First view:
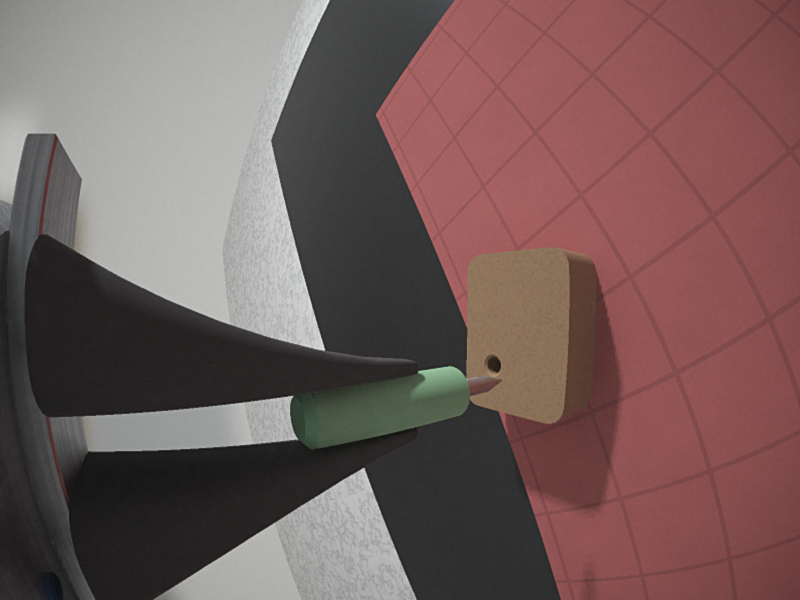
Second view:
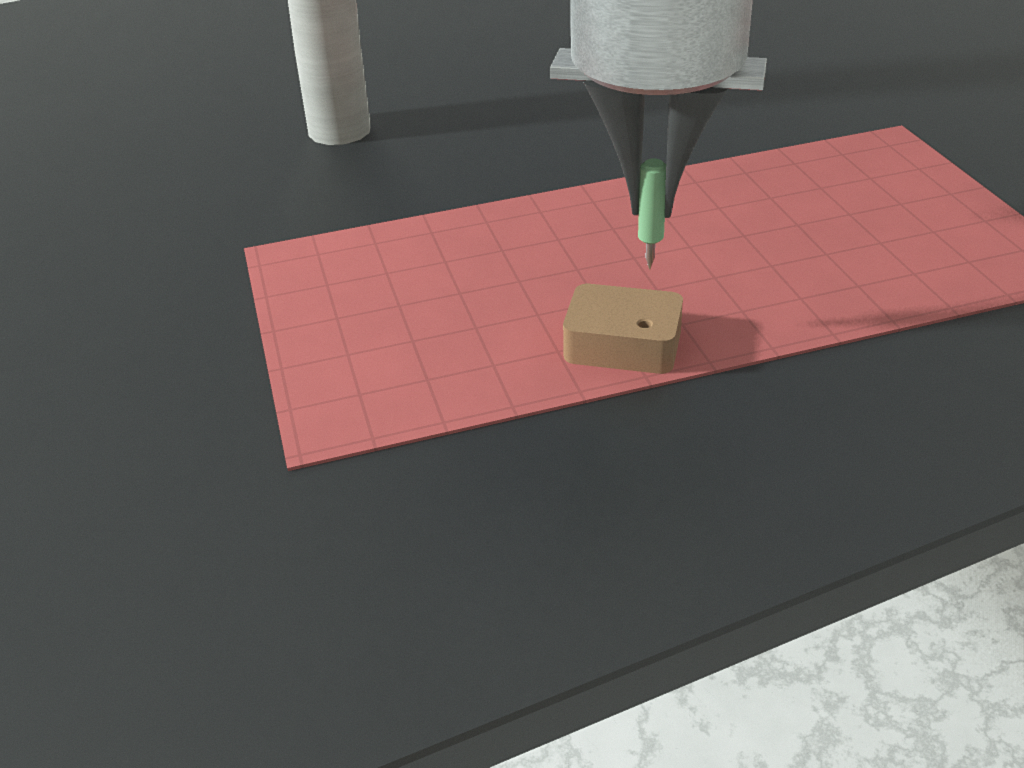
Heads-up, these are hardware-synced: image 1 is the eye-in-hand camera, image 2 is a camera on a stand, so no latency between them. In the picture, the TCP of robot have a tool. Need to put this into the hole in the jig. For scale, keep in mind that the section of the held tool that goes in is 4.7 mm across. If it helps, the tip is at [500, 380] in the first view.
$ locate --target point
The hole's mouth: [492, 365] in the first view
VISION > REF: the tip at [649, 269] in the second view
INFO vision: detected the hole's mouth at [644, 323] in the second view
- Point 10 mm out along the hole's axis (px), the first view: [474, 369]
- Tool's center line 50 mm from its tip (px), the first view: [344, 412]
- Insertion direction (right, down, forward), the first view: [0.81, 0.00, 0.58]
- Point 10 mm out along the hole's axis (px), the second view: [645, 307]
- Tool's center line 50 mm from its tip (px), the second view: [653, 182]
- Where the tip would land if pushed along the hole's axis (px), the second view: [648, 301]
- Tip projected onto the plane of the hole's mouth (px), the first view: [538, 370]
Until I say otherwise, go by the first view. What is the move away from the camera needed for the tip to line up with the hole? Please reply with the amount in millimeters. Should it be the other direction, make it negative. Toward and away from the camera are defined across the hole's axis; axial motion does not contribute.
19.2
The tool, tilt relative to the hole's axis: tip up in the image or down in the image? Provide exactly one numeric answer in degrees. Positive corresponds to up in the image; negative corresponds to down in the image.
-0.2
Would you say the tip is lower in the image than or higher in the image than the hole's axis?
Lower
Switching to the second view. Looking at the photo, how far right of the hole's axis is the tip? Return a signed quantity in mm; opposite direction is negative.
1.5
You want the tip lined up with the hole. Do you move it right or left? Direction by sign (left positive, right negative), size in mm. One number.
1.5
